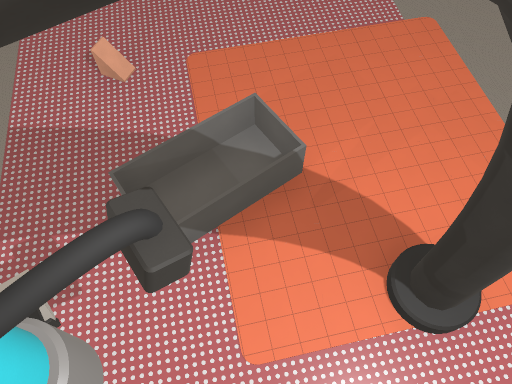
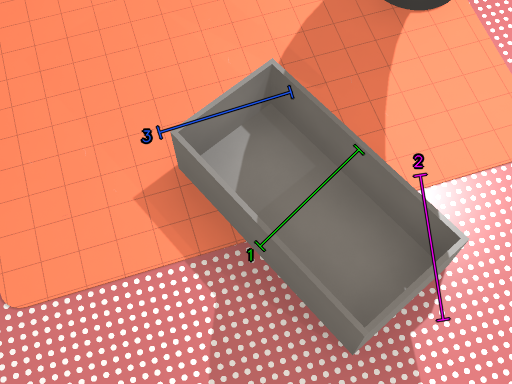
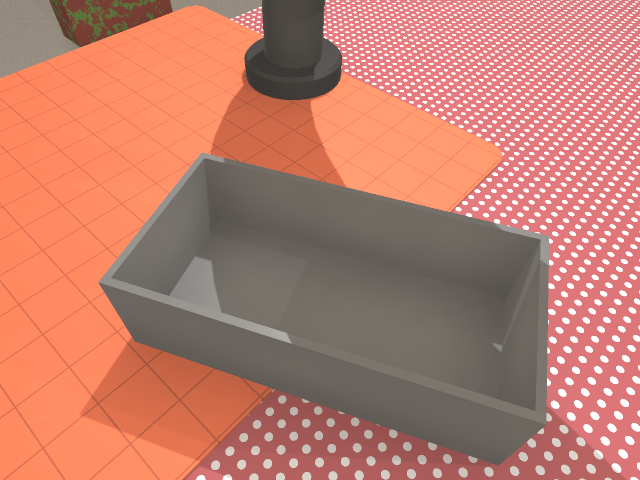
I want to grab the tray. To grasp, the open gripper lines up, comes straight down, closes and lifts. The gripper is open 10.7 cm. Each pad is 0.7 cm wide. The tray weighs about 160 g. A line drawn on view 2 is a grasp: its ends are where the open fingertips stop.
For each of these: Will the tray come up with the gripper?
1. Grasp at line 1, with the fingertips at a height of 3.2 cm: Yes.
